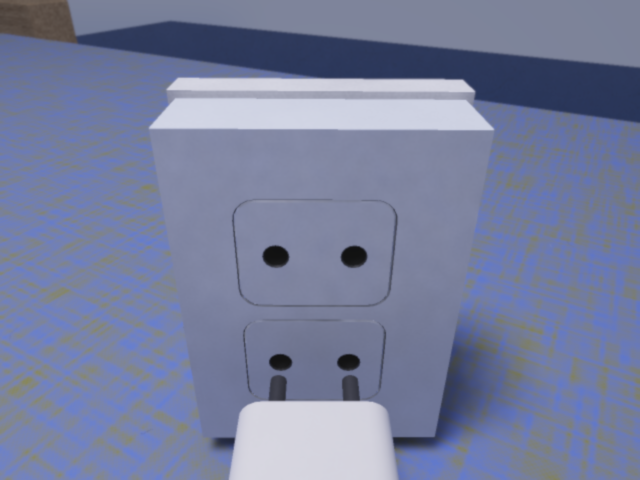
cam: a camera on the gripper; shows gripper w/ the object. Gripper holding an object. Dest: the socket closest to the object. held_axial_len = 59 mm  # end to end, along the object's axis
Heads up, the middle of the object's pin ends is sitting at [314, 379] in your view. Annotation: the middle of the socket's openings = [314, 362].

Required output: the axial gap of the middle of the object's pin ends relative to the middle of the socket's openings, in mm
6.8 mm

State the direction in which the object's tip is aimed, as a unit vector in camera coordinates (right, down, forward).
[-0.01, -0.51, 0.86]

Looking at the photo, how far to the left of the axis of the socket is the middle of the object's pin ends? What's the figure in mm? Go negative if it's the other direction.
0.1

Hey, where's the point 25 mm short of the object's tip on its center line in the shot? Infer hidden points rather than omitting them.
[314, 463]

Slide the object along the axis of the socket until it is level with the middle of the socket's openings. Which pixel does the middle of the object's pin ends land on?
[314, 361]

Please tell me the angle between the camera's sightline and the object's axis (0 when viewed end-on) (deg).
47°

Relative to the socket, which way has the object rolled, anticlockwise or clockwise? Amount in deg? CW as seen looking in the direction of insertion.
0°

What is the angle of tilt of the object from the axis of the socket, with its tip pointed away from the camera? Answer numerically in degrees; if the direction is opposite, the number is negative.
0
